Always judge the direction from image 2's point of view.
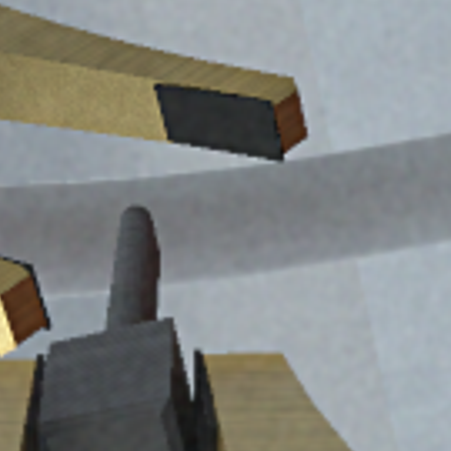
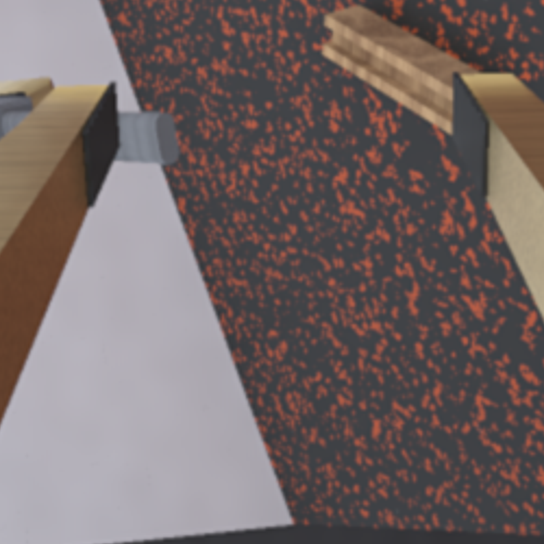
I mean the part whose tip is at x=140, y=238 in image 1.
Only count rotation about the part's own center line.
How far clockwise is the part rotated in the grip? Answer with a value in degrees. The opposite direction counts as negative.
12

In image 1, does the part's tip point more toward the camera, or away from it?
away

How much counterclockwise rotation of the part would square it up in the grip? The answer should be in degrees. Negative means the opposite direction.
12
